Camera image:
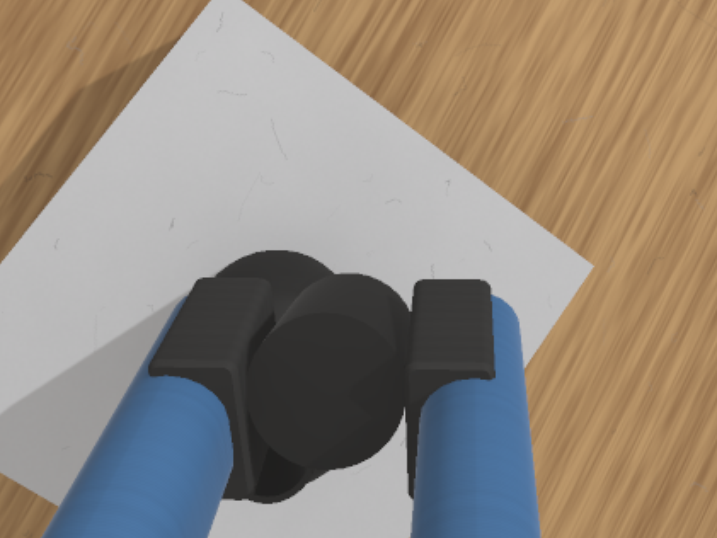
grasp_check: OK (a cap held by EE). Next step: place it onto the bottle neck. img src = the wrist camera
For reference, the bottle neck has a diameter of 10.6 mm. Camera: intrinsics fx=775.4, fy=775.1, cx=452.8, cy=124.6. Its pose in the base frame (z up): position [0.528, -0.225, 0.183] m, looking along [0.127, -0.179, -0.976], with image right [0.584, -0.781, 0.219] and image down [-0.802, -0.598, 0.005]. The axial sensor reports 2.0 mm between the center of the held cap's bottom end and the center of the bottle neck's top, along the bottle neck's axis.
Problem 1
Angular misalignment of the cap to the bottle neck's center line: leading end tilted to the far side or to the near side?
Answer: near side
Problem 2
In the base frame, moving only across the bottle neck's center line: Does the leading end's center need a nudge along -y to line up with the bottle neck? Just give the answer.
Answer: yes
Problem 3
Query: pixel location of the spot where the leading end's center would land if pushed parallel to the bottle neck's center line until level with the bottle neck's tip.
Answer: (348, 333)
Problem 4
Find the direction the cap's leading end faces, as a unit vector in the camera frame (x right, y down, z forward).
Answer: [0.02, -0.06, 1.00]
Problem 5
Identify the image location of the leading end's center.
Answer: (350, 338)
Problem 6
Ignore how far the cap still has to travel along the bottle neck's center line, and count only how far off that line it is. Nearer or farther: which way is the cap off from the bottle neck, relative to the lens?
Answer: Nearer
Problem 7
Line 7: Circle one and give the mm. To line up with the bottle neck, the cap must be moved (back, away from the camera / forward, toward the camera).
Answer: Back, away from the camera, 13 mm
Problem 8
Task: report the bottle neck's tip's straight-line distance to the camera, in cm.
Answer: 10.2 cm
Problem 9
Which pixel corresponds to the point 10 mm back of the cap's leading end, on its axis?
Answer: (335, 369)
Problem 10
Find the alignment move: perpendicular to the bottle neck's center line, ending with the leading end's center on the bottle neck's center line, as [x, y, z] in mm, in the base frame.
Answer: [-17.0, -1.4, 0.0]
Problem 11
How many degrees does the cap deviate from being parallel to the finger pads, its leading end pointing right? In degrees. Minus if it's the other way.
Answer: 0
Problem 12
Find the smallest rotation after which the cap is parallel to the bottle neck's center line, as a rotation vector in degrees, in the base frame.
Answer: [9, 11, 0]
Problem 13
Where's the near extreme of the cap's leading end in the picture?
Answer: (342, 272)
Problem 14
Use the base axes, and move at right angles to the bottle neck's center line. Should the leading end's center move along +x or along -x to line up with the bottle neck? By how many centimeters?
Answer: 1.7 cm -x
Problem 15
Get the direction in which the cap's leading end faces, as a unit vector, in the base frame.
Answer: [0.19, -0.16, -0.97]
